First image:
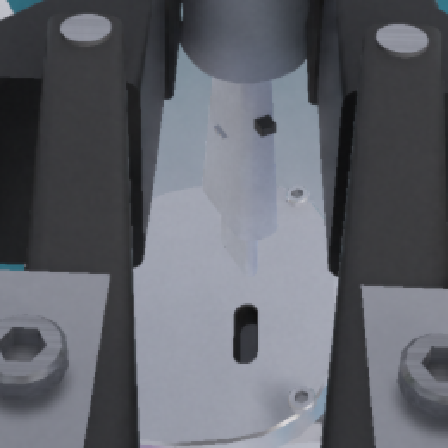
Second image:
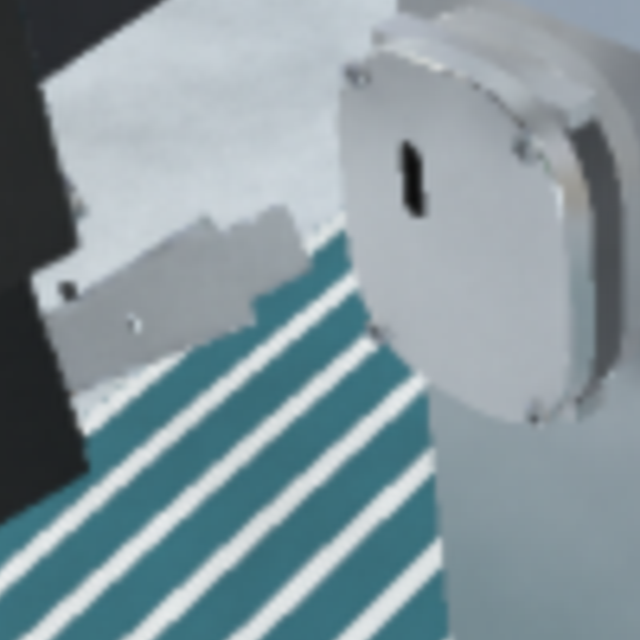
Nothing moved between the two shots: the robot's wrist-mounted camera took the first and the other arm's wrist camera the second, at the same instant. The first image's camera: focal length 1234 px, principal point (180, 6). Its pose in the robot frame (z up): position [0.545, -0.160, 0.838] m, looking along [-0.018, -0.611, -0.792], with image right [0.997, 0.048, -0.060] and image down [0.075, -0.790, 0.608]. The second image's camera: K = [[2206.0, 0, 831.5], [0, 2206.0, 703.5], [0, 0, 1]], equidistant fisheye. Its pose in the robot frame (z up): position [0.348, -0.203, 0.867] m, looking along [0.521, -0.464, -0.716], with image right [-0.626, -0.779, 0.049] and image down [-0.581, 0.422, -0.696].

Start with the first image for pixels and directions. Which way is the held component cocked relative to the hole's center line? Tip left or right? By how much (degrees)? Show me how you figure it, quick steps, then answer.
Tip at (238, 255)
30 mm back along its center line: (242, 89)
If it were straight, that would be at (196, 99)
The difference has a component of 46.5 px right
At about 7.81 px/mm, that's 46.5 / 7.81 = 6.0 mm
Its tail end leans asin(6.0 / 30) = 12° that way, so its tip points left
Answer: 12 degrees left

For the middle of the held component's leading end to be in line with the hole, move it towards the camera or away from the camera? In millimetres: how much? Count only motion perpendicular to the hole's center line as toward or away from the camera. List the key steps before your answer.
The first image: tip at (238, 255), hole at (245, 333)
The second image: tip at (297, 235), hole at (412, 180)
Let g be the gap along the axis, d the offset away from the first image's camera, and s the offset to the right in the first image
s ≈ 1.9 mm
In the first image it looks 10.5 mm out along the axis: 0.63 g + 0.78 d - 0.01 s = 10.5
In the second image it looks -1.5 mm across the axis (down is positive): 0.89 d - 0.46 s = -1.5
Solving: g = 17.6 mm, d = -0.7 mm
Answer: 0.7 mm away

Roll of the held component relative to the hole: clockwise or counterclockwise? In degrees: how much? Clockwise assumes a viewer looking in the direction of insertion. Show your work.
Across its tip, its midline runs from (232, 258) to (243, 253)
Matched to the hole, that would run from (231, 255) to (244, 256)
So it's rolled about 29° counterclockwise
Answer: 29 degrees counterclockwise

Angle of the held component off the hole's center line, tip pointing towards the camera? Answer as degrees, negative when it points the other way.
1
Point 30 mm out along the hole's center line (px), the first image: (207, 195)
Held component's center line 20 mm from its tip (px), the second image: (153, 307)
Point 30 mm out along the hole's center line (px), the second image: (230, 290)
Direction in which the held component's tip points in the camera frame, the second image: [0.74, -0.49, 0.45]
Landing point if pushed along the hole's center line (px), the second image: (401, 173)
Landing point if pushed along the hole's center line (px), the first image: (258, 333)

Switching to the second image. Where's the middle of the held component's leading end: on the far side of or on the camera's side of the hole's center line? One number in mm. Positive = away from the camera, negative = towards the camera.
1.3

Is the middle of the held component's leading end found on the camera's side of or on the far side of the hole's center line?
Far side
